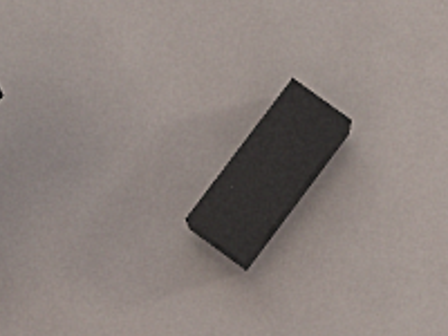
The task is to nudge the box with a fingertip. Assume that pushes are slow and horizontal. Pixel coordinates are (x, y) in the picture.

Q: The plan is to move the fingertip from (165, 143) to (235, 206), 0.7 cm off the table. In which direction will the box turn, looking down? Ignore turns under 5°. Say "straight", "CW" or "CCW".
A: CCW
